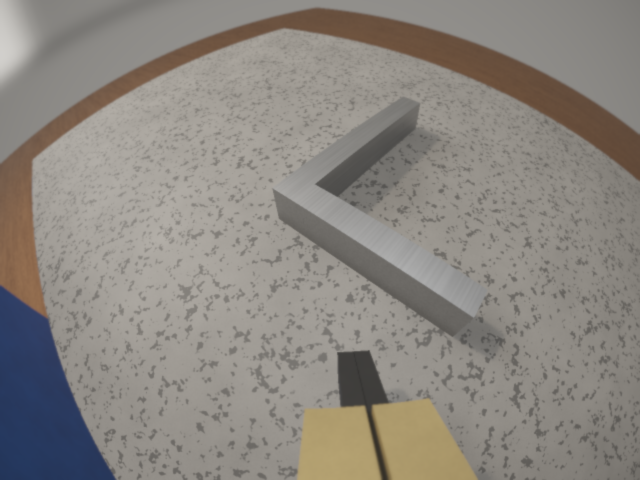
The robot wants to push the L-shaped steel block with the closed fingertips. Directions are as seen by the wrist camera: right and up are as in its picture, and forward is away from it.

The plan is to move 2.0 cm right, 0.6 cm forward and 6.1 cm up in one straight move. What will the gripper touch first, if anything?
Nothing

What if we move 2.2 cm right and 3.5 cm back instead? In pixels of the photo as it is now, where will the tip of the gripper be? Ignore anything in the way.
(426, 399)

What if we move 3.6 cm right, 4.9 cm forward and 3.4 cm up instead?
(403, 274)

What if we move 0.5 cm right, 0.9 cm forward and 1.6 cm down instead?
(359, 384)
